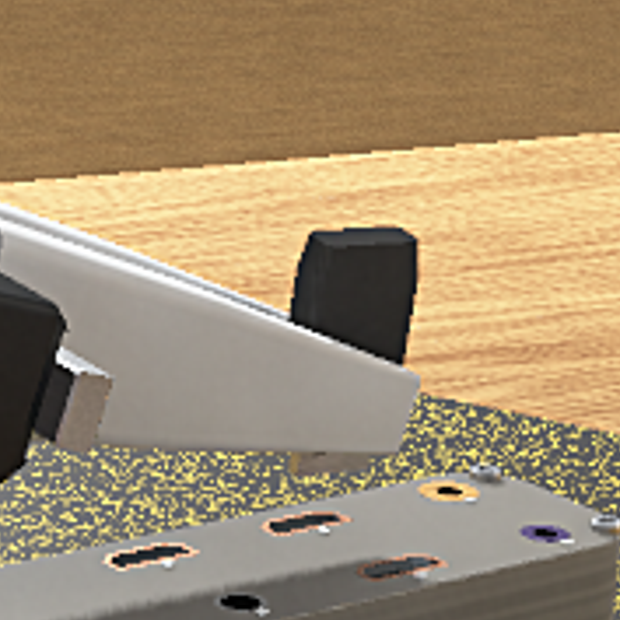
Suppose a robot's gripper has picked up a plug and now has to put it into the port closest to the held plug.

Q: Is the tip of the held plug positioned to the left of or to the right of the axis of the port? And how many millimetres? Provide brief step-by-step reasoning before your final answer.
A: Leading end at [325, 468], port at [303, 522]
Gap along the axis ≈ 11.2 mm
Pushed straight in, it lands at [320, 532]
Its miss has a component of 18.3 px to the right
Scale that way ≈ 5.99 px/mm
Offset = 18.3 / 5.99 = 3.1 mm
Answer: 3.1 mm right

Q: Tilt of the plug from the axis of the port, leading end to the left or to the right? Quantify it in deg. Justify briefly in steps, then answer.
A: Leading end at [325, 468]
30 mm back along its center line: [353, 300]
If it were straight, that would be at [336, 294]
The difference has a component of 16.6 px to the right
At about 6.13 px/mm, that's 16.6 / 6.13 = 2.7 mm
Its top leans asin(2.7 / 30) = 5° that way, so its leading end points to the left
Answer: 5° left

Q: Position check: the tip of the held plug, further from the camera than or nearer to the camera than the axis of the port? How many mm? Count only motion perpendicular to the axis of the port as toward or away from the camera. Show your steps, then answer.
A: Leading end at [325, 468], port at [303, 522]
Gap along the axis ≈ 11.2 mm
Pushed straight in, it lands at [320, 532]
Its miss has a component of 8.6 px nearer to the camera
Scale that way ≈ 1.99 px/mm
Offset = 8.6 / 1.99 = 4.3 mm
Answer: 4.3 mm nearer

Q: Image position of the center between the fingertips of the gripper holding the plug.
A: [371, 394]

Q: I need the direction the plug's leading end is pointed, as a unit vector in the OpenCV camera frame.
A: [-0.15, 0.93, 0.32]
